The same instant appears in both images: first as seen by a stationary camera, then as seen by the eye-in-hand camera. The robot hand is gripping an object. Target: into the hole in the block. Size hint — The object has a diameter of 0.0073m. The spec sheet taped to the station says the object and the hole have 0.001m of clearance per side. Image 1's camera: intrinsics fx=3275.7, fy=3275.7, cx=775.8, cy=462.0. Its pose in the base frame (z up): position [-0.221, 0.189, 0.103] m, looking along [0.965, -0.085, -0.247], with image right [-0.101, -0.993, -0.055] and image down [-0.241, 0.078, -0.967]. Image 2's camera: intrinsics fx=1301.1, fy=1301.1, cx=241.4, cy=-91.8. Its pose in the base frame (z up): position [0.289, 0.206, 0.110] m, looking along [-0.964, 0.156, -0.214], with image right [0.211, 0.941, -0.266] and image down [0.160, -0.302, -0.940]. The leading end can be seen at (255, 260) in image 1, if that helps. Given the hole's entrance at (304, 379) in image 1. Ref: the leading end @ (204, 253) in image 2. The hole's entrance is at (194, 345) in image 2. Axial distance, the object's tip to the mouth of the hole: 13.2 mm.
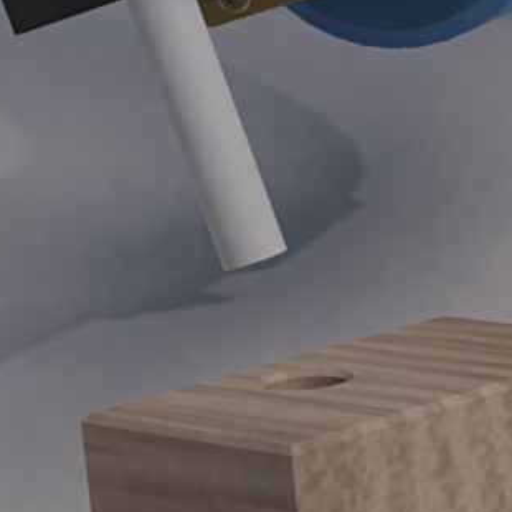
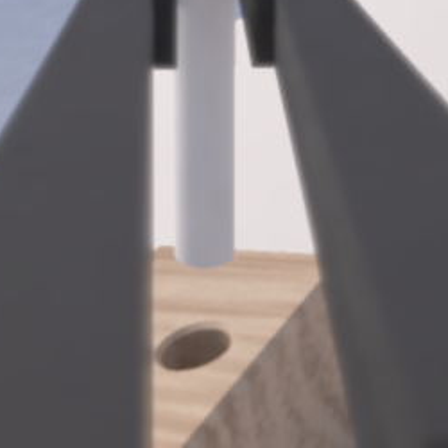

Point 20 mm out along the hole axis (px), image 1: (288, 201)
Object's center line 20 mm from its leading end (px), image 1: (193, 88)
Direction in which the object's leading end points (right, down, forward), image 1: [0.32, 0.93, 0.17]
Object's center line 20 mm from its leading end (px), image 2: (204, 100)
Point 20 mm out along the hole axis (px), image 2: (150, 204)
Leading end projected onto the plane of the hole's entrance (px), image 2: (233, 346)
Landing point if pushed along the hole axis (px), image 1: (266, 375)
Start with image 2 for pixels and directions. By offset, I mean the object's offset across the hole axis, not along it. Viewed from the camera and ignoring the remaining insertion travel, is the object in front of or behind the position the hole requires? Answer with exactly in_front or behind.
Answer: in_front
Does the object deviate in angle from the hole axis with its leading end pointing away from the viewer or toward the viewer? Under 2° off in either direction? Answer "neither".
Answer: Away
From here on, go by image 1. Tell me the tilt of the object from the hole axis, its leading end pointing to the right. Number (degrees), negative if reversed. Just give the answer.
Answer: 15
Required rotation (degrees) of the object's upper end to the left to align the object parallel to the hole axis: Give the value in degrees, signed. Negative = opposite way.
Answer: -15
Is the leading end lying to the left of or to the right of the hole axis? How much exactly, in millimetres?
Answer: 4.2 mm left
